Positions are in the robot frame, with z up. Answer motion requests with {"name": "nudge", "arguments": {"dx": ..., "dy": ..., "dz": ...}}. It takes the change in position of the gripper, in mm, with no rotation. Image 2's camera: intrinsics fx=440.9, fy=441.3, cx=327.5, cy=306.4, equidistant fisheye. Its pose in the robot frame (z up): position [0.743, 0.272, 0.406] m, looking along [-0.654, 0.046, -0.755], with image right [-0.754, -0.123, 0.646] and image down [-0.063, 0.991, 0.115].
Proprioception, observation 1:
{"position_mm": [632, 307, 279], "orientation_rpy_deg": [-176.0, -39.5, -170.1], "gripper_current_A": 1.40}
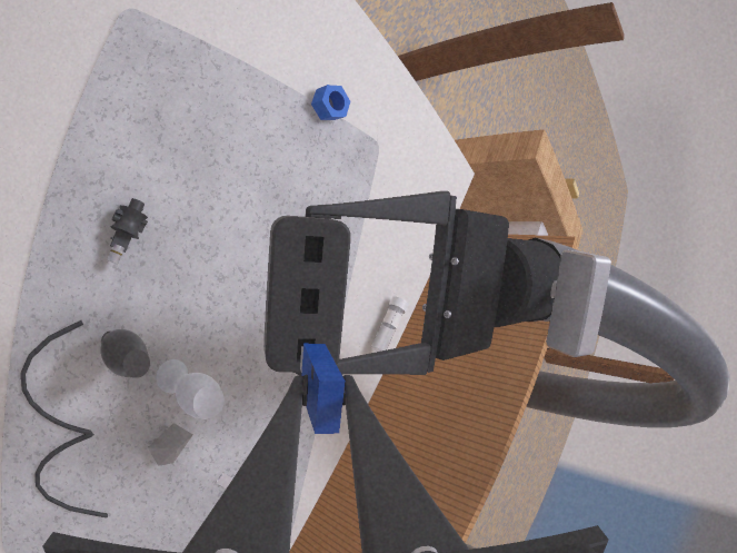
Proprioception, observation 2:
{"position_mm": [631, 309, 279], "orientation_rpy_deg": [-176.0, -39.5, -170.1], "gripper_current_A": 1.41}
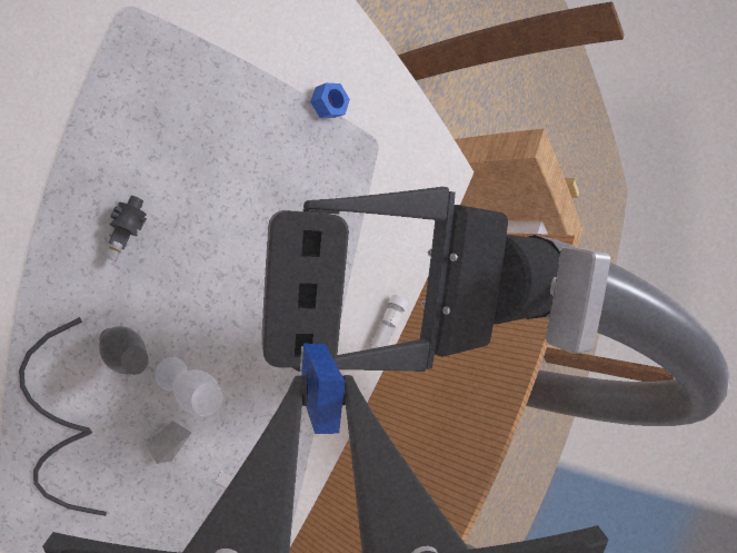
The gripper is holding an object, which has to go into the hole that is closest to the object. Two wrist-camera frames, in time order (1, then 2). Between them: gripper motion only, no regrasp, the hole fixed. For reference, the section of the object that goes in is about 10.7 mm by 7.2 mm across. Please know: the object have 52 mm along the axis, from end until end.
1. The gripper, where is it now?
[631, 309, 279]

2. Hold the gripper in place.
{"name": "nudge", "arguments": {"dx": 0, "dy": 0, "dz": 0}}

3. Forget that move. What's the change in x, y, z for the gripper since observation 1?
[-1, 2, 0]
